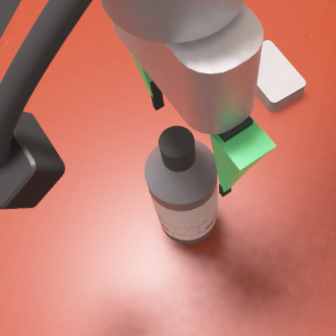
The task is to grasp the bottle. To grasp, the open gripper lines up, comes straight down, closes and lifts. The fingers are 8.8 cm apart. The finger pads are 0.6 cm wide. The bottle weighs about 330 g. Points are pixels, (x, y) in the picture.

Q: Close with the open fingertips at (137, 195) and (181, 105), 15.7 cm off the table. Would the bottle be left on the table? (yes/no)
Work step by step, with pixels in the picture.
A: Way in: clear.
The fingers overlap it by 2.4 cm from their tips.
They only catch its edge, so the first finger pushes it aside.
Answer: yes
